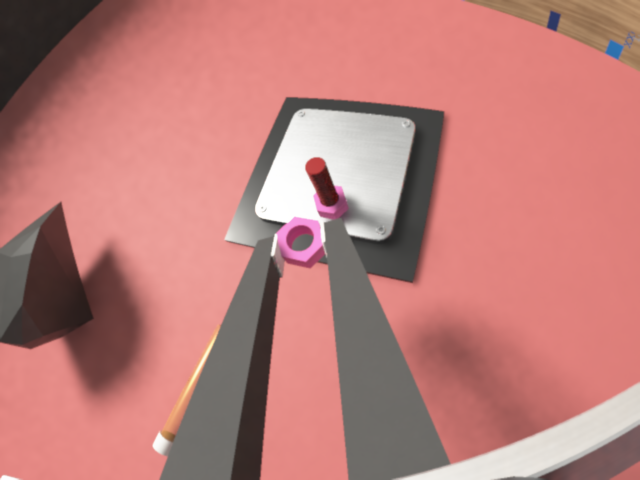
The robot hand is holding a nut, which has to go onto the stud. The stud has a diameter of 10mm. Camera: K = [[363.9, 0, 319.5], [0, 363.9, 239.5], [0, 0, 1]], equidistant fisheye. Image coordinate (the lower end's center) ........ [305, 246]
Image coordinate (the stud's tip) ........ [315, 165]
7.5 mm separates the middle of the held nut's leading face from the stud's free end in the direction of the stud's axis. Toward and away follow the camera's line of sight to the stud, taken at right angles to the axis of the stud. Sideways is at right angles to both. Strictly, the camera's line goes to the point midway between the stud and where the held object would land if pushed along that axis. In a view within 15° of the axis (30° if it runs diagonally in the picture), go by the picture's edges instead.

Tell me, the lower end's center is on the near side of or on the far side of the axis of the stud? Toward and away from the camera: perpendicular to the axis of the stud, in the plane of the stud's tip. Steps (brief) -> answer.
Lower end at [305, 246], stud at [315, 165]
Gap along the axis ≈ 7.5 mm
Pushed straight on, it lands at [310, 253]
Its miss has a component of 75.8 px to the near side
Scale that way ≈ 2.04 px/mm
Offset = 75.8 / 2.04 = 37.2 mm
Answer: near side
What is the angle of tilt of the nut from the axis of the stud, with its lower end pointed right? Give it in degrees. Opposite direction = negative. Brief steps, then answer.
Lower end at [305, 246]
10 mm back along its center line: [298, 236]
If it were straight, that would be at [297, 236]
The difference has a component of 1.1 px right
At about 2.83 px/mm, that's 1.1 / 2.83 = 0.4 mm
Its back end leans asin(0.4 / 10) = 2° that way, so its lower end points left
Answer: -2
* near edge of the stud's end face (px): [319, 172]
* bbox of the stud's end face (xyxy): [304, 156, 325, 174]
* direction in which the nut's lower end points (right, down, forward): [0.18, 0.38, 0.91]
